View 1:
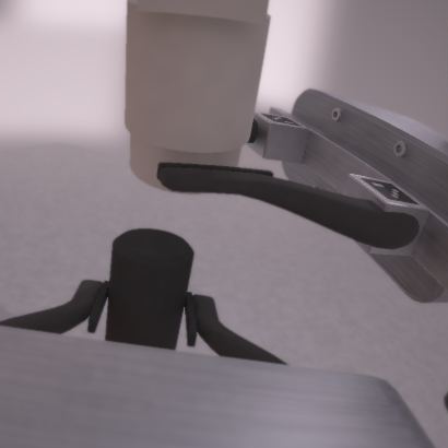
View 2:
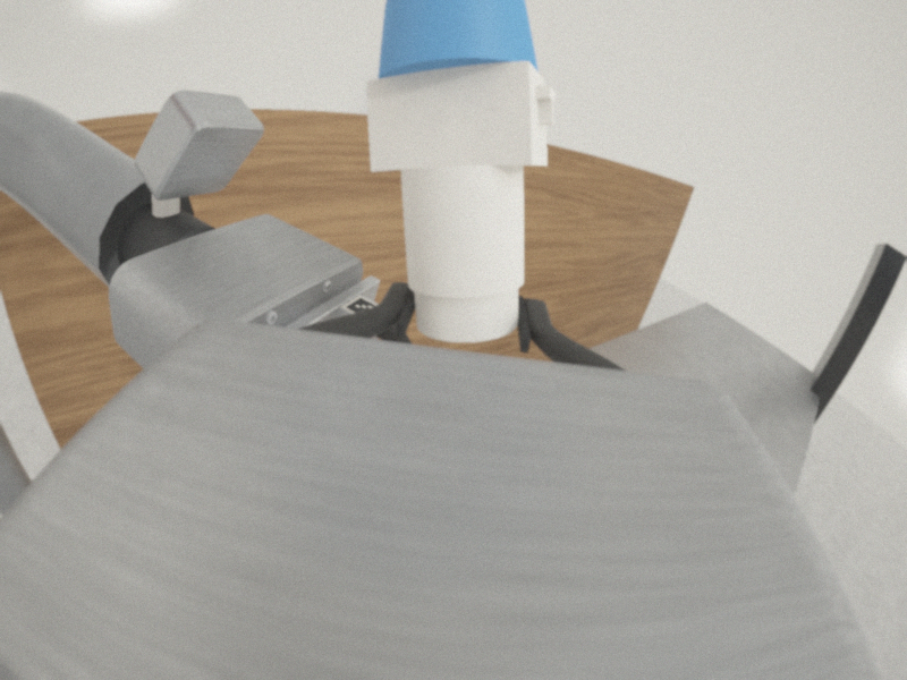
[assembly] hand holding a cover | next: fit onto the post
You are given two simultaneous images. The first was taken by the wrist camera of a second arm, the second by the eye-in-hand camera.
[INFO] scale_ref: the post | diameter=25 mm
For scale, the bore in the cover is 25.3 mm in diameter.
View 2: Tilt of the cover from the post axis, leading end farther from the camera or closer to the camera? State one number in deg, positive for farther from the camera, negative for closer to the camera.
-6.2
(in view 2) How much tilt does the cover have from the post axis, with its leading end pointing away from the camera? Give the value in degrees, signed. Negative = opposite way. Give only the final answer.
-6.2
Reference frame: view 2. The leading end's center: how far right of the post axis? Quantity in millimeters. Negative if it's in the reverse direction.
-0.4
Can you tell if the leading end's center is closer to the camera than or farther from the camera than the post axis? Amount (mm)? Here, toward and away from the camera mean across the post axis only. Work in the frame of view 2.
5.3 mm closer
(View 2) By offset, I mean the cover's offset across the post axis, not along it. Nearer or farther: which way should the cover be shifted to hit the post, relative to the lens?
Farther
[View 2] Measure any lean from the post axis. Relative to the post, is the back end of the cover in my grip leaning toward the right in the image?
No
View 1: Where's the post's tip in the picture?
[154, 241]
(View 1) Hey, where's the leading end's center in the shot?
[183, 166]
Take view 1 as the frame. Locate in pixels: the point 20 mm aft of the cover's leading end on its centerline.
[190, 100]
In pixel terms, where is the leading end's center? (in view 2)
[467, 323]
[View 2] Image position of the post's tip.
[454, 377]
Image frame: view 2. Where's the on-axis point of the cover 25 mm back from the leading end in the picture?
[464, 239]
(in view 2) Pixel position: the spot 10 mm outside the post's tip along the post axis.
[460, 352]
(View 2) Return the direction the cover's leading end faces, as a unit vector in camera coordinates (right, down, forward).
[0.04, 0.92, 0.39]
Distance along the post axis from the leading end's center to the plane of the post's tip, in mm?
23.7 mm
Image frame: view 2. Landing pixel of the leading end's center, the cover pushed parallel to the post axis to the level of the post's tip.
[450, 386]
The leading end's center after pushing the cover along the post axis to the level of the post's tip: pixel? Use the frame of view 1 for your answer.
[171, 242]
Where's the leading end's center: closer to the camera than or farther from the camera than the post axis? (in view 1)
farther
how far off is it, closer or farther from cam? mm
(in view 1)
farther, 0.9 mm
